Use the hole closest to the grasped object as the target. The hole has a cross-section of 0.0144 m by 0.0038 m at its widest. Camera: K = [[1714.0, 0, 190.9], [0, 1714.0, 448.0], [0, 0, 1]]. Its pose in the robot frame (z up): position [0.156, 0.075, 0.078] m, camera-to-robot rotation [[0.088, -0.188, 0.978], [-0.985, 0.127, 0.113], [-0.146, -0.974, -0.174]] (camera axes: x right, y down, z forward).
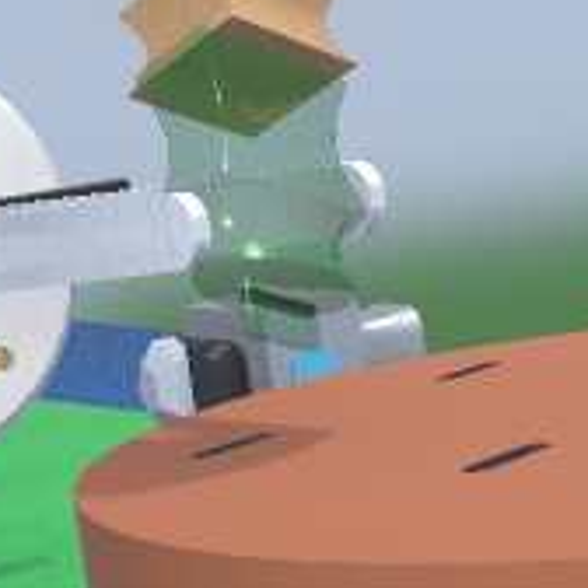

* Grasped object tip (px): (284, 342)
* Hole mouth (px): (233, 445)
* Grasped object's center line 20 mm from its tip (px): (262, 203)
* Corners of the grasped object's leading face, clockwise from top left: (245, 337), (255, 331), (322, 347), (312, 353)
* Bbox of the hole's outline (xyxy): [190, 433, 274, 457]
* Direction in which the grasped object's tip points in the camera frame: [0.13, 0.93, -0.34]
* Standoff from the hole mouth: 13 mm
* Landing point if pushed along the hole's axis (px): (299, 446)
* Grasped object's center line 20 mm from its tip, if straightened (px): (262, 184)
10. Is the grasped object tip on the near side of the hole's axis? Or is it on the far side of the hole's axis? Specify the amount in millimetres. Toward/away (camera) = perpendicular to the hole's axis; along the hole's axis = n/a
Can't tell exactly from this view: somewhere between 11 mm to the near side and 1 mm to the far side. A closer look or another angle would help.
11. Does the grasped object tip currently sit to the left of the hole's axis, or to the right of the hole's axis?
Right
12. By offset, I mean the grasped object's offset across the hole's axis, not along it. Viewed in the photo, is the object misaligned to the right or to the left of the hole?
Right
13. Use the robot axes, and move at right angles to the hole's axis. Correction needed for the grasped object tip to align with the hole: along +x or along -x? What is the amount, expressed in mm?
Hard to tell from this view: somewhere between 3 mm +x and 14 mm +x. I'd look again from closer, or from another side.
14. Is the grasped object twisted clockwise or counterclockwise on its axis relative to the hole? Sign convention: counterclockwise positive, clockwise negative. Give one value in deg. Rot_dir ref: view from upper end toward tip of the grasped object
1
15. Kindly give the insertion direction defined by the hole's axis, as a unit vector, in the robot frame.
[0.00, 0.00, -1.00]
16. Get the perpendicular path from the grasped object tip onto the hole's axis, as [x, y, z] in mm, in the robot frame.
[6.6, 9.0, 0.0]
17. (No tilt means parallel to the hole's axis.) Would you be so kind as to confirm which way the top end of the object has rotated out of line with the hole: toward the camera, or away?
Away
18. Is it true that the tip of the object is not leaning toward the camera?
No
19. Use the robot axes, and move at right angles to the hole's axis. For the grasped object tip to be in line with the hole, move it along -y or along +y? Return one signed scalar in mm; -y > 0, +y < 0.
-9
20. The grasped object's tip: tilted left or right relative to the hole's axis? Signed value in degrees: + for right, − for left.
1
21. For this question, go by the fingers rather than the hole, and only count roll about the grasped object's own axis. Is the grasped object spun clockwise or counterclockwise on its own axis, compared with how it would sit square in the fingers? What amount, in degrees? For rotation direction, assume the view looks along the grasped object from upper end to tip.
Counterclockwise, 13°
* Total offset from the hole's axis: 11 mm
